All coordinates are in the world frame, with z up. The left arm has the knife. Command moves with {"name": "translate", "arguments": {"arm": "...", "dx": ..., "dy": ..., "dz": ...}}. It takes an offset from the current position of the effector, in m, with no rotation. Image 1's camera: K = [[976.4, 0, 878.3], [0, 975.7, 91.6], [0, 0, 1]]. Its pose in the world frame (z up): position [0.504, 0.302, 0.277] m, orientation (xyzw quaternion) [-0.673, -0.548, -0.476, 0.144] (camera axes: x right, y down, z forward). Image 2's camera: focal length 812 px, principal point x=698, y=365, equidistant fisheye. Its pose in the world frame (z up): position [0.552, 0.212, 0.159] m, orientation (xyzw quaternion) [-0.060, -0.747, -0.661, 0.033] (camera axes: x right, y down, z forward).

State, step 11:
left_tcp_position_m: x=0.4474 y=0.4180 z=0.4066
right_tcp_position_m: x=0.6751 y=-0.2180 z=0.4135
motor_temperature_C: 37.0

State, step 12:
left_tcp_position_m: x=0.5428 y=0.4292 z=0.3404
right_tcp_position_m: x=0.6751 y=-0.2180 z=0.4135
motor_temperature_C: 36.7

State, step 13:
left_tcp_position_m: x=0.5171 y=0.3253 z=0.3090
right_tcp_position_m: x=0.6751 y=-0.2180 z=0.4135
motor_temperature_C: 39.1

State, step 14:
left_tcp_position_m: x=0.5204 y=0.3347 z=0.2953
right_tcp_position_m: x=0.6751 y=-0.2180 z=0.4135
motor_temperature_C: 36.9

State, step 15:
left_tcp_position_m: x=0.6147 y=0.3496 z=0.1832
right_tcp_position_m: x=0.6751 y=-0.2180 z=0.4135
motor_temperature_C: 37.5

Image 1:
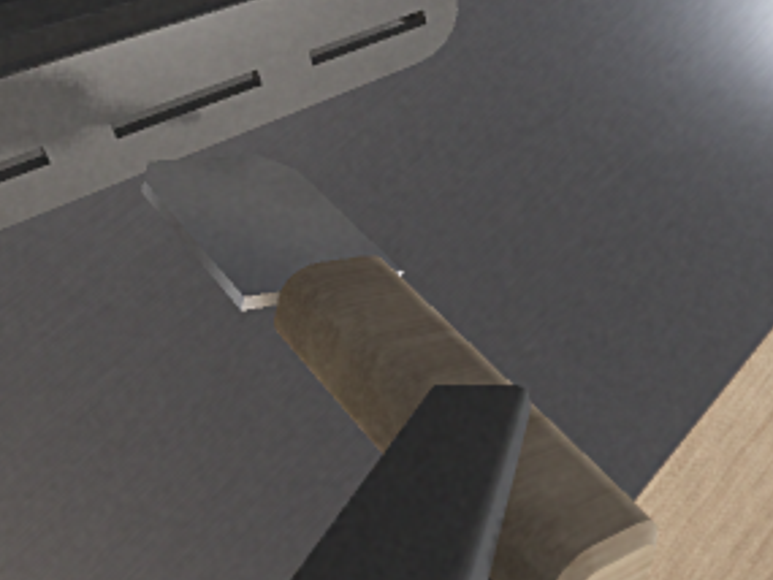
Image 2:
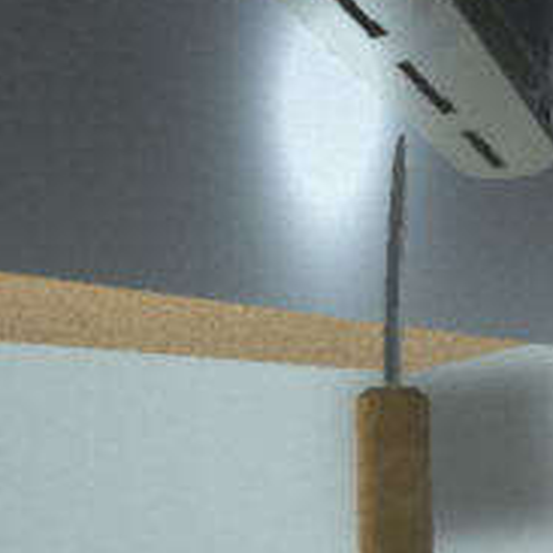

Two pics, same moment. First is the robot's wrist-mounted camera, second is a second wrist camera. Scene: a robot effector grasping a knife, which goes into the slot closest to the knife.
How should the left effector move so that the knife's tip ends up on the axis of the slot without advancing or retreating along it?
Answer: {"name": "translate", "arguments": {"arm": "left", "dx": -0.0039, "dy": 0.0050, "dz": 0.0000}}
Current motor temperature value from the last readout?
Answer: 37.5 C
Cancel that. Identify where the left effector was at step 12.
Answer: x=0.5428 y=0.4292 z=0.3404
